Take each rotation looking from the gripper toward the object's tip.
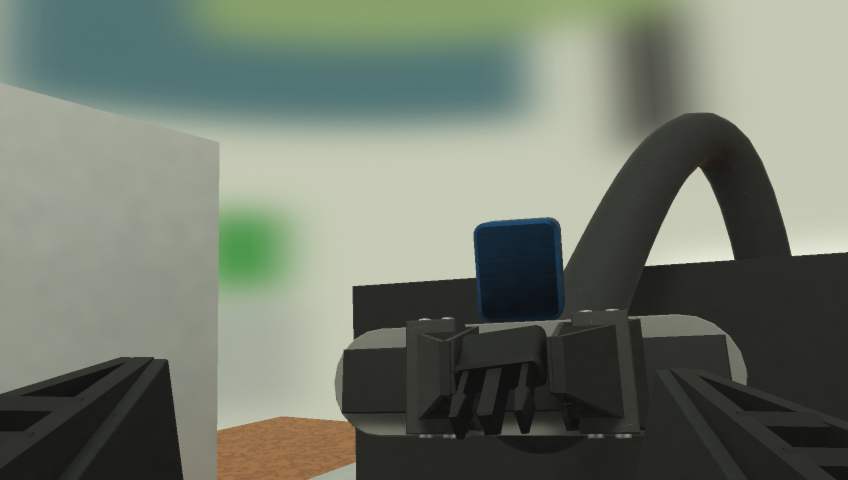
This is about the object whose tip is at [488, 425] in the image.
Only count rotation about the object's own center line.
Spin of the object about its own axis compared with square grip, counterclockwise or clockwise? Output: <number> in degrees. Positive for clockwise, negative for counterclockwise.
8
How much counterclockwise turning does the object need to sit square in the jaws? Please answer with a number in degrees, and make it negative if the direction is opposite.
8
